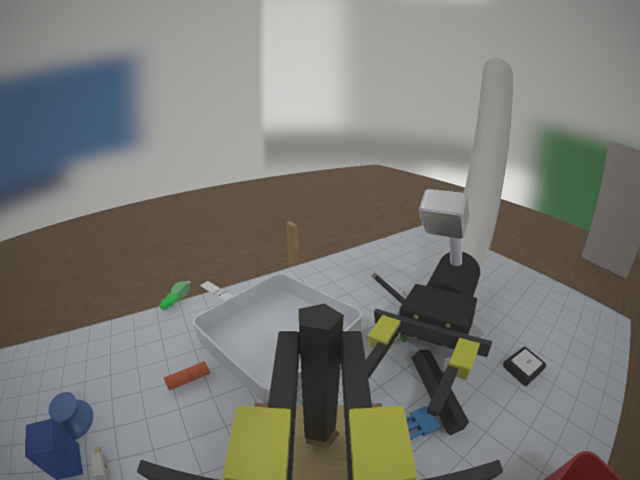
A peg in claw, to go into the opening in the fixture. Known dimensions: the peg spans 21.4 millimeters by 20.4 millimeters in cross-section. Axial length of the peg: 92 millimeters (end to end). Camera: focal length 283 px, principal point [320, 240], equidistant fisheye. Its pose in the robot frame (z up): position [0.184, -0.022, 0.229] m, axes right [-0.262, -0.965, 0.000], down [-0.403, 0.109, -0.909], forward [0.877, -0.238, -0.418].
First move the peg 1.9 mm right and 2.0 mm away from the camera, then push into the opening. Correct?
Not yet. Tilt the peg's rear end 5.6° toward the camera, pivoting on its lower end. Roll it 4.5° clockwise, as seen from its rear end. Then make that move, and slide it straight in.
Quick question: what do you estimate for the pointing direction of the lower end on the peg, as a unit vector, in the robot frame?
[-0.09, 0.03, -1.00]
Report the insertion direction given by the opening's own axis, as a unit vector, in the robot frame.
[0.00, 0.00, -1.00]
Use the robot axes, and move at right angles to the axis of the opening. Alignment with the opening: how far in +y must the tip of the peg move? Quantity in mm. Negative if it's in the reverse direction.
-2.4
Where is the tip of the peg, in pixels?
[318, 429]
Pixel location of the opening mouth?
[321, 434]
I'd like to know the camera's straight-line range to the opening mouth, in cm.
20.7 cm
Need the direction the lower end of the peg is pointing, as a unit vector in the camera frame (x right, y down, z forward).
[-0.01, 0.95, 0.33]
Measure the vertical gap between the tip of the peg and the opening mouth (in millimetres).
11.8 mm
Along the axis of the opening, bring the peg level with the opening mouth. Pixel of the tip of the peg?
[318, 436]
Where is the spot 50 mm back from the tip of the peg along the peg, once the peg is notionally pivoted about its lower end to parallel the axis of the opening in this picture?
[318, 386]
